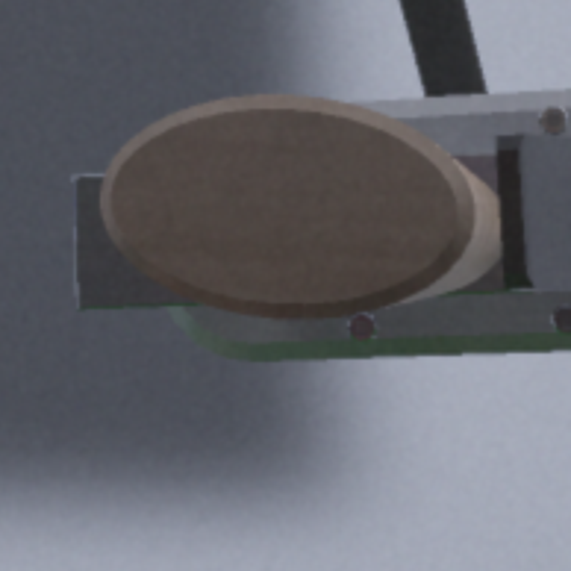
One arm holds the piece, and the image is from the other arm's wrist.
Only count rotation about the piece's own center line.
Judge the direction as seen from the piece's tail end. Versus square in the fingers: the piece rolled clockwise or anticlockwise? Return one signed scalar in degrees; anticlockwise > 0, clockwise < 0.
6
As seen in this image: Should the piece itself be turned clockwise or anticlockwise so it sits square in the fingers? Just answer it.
anticlockwise
